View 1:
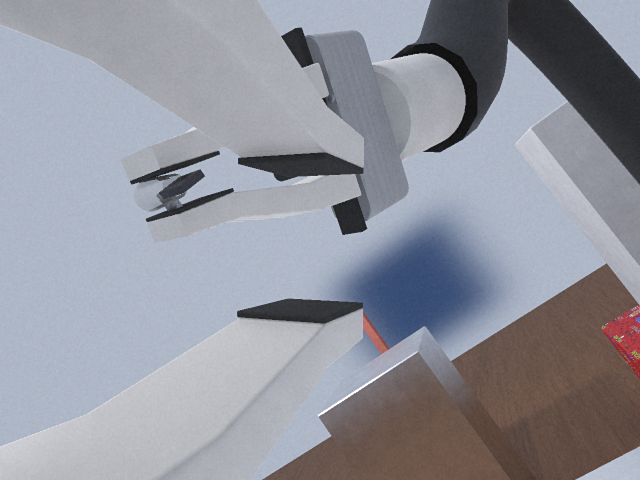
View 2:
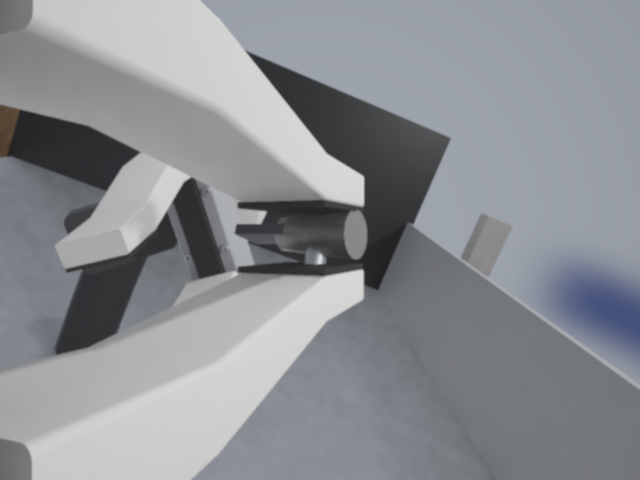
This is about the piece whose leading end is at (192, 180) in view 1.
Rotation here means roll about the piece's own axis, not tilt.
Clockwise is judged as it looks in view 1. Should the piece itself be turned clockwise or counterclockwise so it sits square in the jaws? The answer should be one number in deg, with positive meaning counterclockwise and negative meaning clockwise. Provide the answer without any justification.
-16
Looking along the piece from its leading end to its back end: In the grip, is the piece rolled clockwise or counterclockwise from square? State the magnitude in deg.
Counterclockwise, 16°
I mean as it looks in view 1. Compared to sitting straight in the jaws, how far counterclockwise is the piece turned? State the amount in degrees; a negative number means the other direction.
16
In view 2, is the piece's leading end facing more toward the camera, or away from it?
Away
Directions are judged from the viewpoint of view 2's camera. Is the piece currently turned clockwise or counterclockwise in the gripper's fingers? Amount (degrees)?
Clockwise, 16°
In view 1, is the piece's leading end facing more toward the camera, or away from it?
Toward
